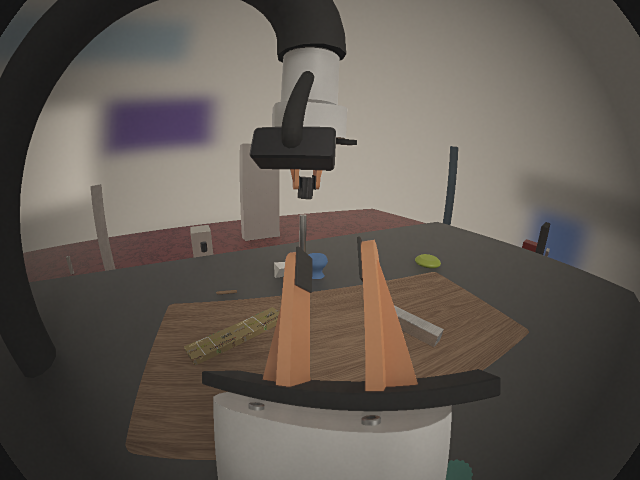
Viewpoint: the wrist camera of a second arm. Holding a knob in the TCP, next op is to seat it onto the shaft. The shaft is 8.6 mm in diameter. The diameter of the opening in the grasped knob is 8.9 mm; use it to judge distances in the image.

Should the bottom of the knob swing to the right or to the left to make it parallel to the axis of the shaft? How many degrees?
right, 3°

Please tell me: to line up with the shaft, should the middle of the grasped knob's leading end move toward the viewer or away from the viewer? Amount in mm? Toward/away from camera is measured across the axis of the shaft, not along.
Unclear from this view: probably between 12.0 mm toward and 13.0 mm away. A closer look or another angle would help.

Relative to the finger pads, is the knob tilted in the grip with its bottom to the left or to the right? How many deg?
left, 3°

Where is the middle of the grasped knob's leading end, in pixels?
(304, 198)

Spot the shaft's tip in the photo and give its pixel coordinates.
(303, 214)

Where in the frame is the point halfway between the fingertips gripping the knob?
(305, 189)

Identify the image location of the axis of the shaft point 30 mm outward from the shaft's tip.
(303, 189)

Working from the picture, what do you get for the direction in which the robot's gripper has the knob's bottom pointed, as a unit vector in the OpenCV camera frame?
[-0.09, 0.94, 0.32]

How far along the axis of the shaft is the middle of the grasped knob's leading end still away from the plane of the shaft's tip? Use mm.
21.5 mm

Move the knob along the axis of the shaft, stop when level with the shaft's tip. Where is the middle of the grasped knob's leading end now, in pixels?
(304, 216)
